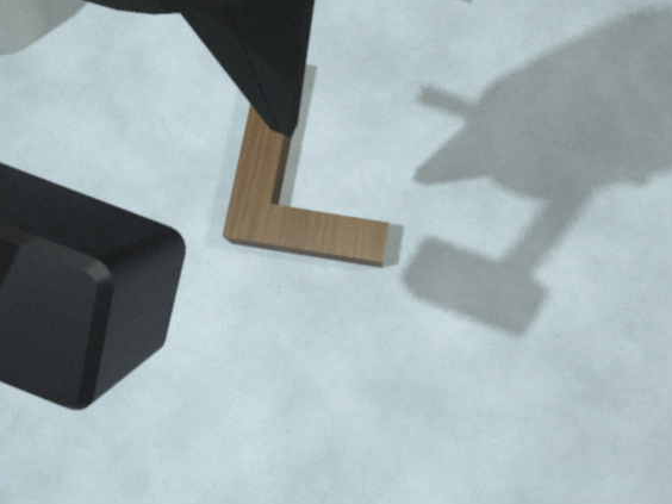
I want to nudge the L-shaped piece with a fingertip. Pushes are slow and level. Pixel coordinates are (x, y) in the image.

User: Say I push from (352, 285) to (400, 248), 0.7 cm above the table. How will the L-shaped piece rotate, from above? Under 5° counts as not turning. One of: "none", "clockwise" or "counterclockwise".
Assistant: counterclockwise
